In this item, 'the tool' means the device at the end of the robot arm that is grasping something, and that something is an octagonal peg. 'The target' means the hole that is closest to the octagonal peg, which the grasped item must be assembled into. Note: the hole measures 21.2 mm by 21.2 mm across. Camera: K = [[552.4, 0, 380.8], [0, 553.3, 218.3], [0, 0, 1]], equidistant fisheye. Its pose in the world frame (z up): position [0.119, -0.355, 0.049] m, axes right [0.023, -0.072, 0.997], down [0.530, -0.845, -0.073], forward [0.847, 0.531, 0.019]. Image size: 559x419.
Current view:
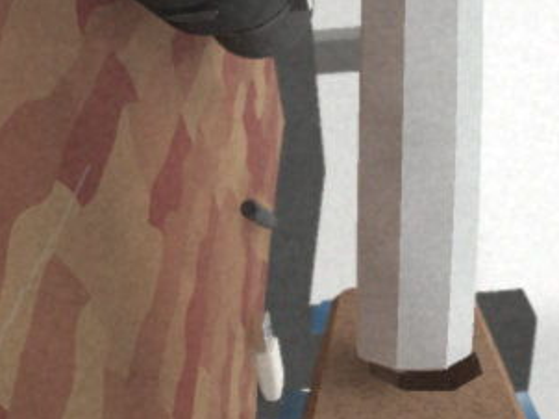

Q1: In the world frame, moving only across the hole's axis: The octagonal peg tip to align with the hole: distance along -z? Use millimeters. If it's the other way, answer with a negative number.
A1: -3

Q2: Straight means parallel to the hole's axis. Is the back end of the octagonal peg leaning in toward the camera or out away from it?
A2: away

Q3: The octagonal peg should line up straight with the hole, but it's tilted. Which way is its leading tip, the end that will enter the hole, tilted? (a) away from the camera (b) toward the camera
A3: b

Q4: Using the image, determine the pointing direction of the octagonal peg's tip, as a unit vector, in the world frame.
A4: [0.64, -0.76, -0.09]

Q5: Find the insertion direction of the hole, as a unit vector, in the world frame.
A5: [0.70, -0.71, -0.09]

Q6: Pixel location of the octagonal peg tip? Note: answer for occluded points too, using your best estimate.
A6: (411, 350)

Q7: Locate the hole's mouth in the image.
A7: (424, 363)

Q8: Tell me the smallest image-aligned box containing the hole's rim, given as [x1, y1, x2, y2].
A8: [369, 339, 482, 390]

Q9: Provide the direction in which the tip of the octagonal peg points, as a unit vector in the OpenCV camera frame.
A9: [-0.02, 0.99, 0.14]

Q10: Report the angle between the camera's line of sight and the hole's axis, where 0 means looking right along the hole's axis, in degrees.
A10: 63

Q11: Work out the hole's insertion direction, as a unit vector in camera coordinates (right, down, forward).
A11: [-0.02, 0.98, 0.22]

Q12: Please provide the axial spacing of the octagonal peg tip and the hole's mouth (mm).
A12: 3

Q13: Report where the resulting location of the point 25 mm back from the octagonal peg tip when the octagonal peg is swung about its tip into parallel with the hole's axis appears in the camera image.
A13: (417, 221)

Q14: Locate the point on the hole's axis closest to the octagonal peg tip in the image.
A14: (425, 350)

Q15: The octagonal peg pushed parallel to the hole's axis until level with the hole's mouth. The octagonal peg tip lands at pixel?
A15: (411, 362)
